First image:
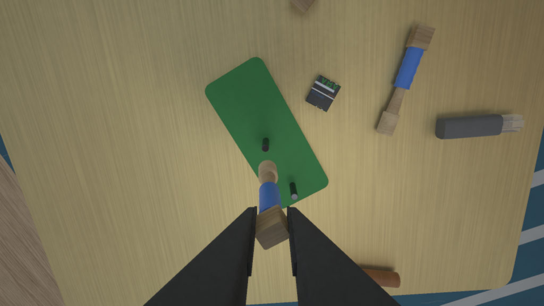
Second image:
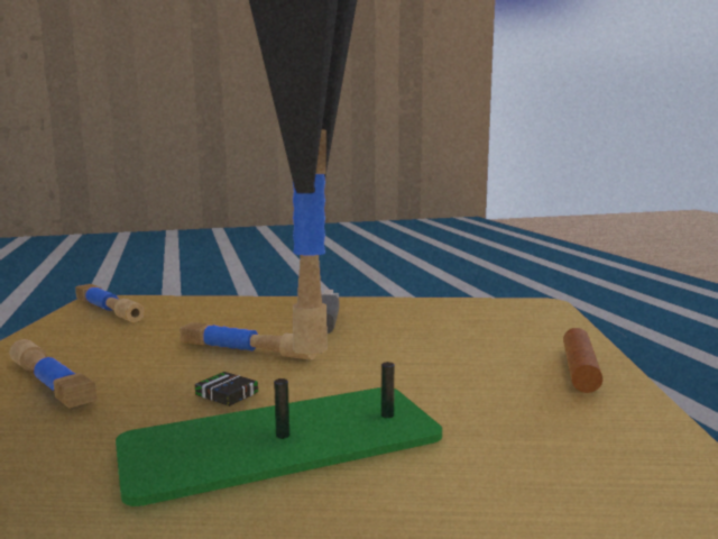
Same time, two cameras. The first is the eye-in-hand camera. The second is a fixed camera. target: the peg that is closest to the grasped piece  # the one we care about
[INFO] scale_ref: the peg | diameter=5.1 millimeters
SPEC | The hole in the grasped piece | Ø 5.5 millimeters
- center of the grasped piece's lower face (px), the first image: [267, 168]
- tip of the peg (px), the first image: [265, 148]
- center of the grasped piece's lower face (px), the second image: [309, 349]
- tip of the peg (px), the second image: [281, 380]
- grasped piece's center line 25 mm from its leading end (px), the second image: [309, 278]
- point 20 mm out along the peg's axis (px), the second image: [279, 325]
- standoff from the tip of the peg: 11 mm
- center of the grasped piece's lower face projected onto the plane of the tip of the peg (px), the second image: [310, 380]
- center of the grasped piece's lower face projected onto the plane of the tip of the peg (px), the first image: [267, 162]
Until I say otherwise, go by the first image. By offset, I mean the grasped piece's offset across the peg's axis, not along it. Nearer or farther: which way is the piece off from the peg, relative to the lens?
Farther
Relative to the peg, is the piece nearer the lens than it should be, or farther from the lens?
Farther
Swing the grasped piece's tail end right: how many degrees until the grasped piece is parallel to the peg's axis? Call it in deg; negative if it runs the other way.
-2
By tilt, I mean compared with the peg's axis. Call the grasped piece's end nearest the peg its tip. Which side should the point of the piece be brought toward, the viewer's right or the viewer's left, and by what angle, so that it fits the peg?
The viewer's right, 2°
